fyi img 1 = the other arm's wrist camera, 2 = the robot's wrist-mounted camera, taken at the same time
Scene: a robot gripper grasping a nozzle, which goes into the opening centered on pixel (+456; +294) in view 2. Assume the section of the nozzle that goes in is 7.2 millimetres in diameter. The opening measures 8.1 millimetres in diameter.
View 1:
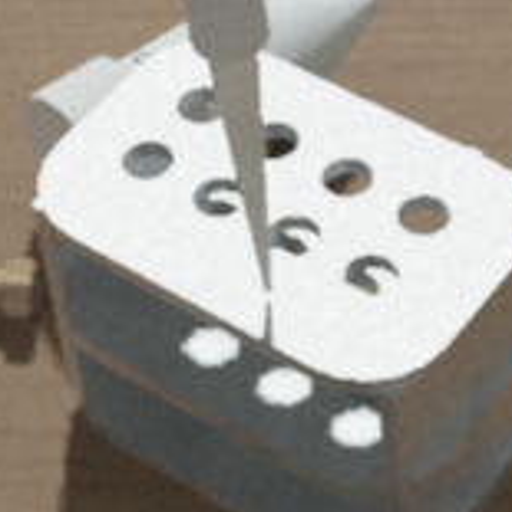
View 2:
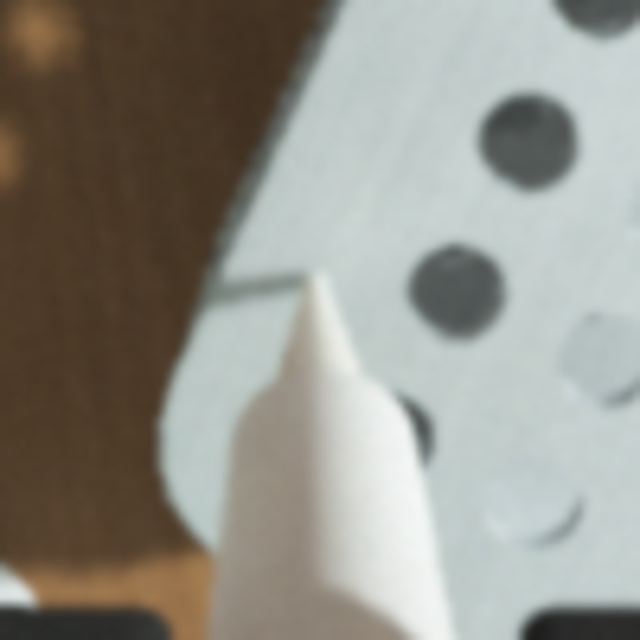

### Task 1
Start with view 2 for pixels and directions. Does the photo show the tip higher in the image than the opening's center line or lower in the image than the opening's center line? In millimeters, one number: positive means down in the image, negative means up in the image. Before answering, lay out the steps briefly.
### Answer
Tip at (314, 281), opening at (456, 294)
Gap along the axis ≈ 1.1 mm
Pushed straight in, it lands at (314, 278)
Its miss has a component of 15.6 px up in the image
Scale that way ≈ 12.26 px/mm
Offset = 15.6 / 12.26 = 1.3 mm
Answer: -1.3
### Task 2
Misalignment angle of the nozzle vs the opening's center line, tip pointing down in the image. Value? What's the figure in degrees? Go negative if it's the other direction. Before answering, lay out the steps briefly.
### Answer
Tip at (314, 281)
50 mm back along its center line: (321, 463)
If it were straight, that would be at (291, 501)
The difference has a component of 37.8 px up in the image
At about 17.02 px/mm, that's 37.8 / 17.02 = 2.2 mm
Its back end leans asin(2.2 / 50) = 3° that way, so its tip points down in the image
Answer: 3
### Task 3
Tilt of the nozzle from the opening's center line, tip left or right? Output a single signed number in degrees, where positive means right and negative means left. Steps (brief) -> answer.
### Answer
Tip at (314, 281)
50 mm back along its center line: (321, 463)
If it were straight, that would be at (291, 501)
The difference has a component of 29.4 px right
At about 18.13 px/mm, that's 29.4 / 18.13 = 1.6 mm
Its back end leans asin(1.6 / 50) = 2° that way, so its tip points left
Answer: -2
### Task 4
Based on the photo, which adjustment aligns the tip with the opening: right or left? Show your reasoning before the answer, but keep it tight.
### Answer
Tip at (314, 281), opening at (456, 294)
Gap along the axis ≈ 1.1 mm
Pushed straight in, it lands at (314, 278)
Its miss has a component of 142.2 px left
Scale that way ≈ 12.65 px/mm
Offset = 142.2 / 12.65 = 11.2 mm
Answer: right
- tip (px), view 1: (268, 290)
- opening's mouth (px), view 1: (293, 235)
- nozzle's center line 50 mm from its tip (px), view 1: (228, 28)
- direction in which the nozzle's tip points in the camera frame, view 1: [0.10, 0.72, 0.69]
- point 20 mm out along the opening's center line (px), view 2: (468, 365)
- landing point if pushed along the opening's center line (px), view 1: (268, 295)
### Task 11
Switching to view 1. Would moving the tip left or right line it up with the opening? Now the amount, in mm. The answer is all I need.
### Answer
right, 4.3 mm
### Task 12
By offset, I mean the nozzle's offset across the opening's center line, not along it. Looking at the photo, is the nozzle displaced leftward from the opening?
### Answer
Yes
